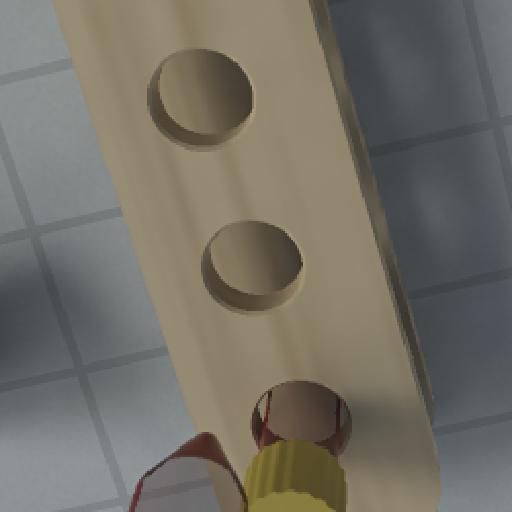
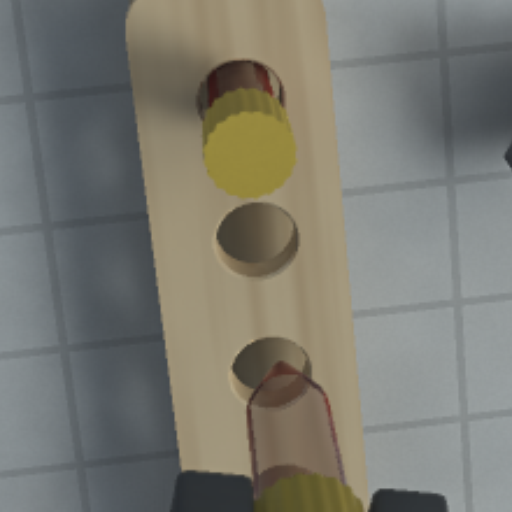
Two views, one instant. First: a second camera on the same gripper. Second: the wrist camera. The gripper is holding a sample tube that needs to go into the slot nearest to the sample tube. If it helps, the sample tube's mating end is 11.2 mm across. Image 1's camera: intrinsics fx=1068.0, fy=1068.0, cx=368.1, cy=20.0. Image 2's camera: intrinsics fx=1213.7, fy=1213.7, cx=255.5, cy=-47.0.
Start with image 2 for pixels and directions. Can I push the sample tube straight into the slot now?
Yes. It's lined up and straight, so guide it straight in.
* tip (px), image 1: [205, 444]
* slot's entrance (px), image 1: [253, 268]
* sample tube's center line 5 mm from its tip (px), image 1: [198, 474]
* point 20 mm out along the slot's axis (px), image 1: [236, 341]
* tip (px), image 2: [281, 369]
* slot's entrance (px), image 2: [256, 241]
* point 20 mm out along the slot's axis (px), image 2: [265, 298]
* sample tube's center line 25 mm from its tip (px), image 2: [299, 485]
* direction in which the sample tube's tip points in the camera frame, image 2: [-0.07, -0.22, 0.97]
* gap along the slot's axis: 40.4 mm
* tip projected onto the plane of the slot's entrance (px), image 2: [260, 240]
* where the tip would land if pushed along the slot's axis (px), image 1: [248, 270]
